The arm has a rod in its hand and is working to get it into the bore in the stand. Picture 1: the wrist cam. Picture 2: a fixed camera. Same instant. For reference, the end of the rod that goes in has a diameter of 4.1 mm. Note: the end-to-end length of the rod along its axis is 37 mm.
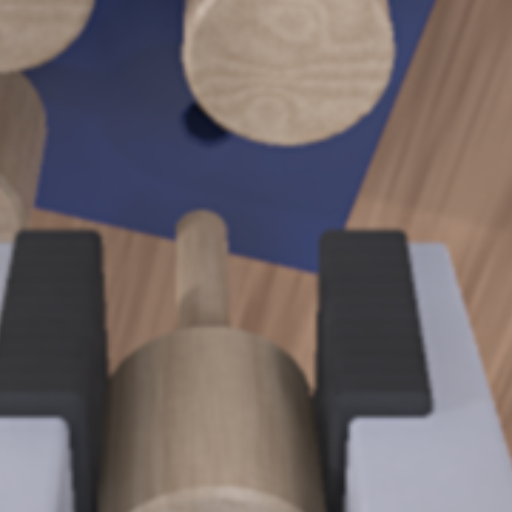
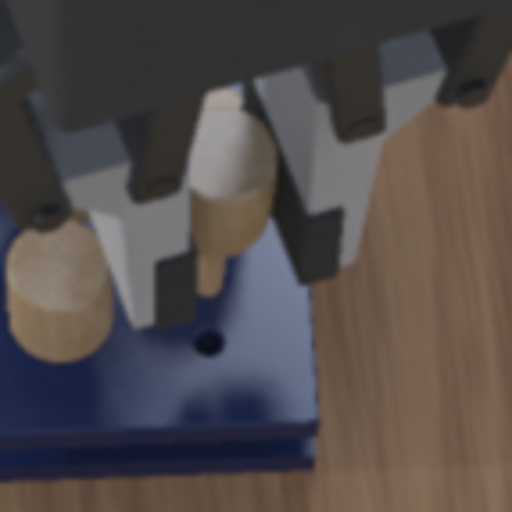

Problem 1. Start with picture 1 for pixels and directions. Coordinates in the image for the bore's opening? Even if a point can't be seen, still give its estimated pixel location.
(208, 122)

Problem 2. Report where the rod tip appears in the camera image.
(200, 231)

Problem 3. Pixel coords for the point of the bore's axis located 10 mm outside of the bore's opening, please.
(207, 184)

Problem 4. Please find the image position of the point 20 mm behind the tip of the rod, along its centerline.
(207, 397)

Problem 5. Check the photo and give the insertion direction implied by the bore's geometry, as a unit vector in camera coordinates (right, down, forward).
[0.00, -0.54, 0.84]

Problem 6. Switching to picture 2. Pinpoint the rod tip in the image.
(207, 283)

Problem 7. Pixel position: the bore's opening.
(208, 342)

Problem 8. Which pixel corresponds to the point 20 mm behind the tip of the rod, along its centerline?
(215, 214)

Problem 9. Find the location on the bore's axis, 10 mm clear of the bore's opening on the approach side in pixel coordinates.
(210, 310)

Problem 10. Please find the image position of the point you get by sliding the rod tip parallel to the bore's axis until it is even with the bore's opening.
(204, 340)

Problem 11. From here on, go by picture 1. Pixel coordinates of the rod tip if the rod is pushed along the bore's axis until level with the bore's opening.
(203, 118)

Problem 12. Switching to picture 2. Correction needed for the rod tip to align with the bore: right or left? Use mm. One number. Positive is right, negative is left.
0.6

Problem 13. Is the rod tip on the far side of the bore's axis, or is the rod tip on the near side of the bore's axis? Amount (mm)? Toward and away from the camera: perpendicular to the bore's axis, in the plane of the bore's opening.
0.2 mm to the far side

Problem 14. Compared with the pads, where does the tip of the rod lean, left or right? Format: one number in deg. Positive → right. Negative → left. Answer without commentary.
-2

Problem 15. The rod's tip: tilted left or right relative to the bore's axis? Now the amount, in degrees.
2° left
